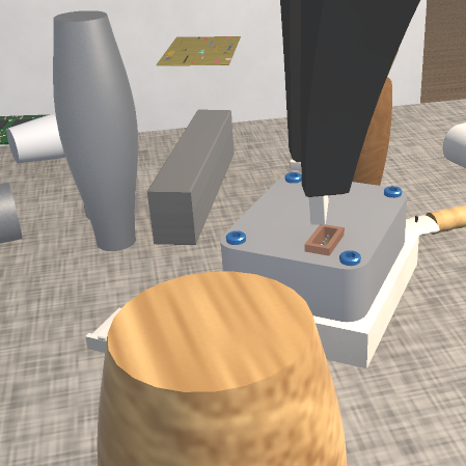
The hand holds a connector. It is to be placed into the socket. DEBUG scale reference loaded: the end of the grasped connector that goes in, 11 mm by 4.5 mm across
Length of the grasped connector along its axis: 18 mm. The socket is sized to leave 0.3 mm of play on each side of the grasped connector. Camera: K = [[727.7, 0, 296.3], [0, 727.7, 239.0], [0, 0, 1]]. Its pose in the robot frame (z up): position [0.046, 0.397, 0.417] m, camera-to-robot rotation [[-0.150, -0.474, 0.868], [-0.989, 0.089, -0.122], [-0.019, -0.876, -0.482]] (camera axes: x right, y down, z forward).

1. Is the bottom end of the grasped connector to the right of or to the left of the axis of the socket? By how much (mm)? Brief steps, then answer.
Tip at (319, 213), socket at (324, 235)
Gap along the axis ≈ 8.9 mm
Pushed straight in, it lands at (319, 238)
Its miss has a component of 4.9 px to the left
Scale that way ≈ 3.19 px/mm
Offset = 4.9 / 3.19 = 1.5 mm
So: 1.5 mm left
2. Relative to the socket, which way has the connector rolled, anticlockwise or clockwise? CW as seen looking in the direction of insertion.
Anticlockwise
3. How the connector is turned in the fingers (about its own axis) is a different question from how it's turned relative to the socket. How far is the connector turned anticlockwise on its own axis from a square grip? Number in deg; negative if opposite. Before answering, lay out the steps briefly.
Across its tip, its midline runs from (312, 213) to (327, 213)
Square in the fingers, that would run from (312, 214) to (326, 211)
So it's rolled about 19° clockwise
So: -19
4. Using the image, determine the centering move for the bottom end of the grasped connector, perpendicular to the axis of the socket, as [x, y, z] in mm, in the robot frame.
[1.6, -1.9, 0.0]
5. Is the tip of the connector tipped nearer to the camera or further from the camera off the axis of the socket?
Further
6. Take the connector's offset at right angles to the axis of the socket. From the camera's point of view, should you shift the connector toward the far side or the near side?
The far side
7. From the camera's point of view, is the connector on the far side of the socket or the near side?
The near side
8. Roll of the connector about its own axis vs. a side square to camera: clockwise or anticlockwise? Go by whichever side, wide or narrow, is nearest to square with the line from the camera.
Clockwise
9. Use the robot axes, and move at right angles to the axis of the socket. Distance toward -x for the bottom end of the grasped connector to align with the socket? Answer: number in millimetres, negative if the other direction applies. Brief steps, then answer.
Move to the right ≈ 1.5 mm, along [-0.18, -0.98, 0.00]
Move further from the camera ≈ 2.0 mm, along [0.98, -0.18, 0.00]
x: 1.5 × -0.18 + 2.0 × 0.98 = 1.7 mm
So: -1.7
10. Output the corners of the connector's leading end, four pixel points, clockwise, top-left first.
(314, 201), (328, 201), (325, 225), (310, 225)
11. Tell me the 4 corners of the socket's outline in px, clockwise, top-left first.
(323, 226), (338, 229), (326, 245), (310, 242)
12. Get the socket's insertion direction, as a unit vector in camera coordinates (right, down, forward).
[0.02, 0.88, 0.48]
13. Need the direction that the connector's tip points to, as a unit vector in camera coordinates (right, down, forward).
[0.07, 0.72, 0.69]
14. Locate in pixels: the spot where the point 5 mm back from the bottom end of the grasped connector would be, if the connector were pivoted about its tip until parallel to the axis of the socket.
(319, 198)
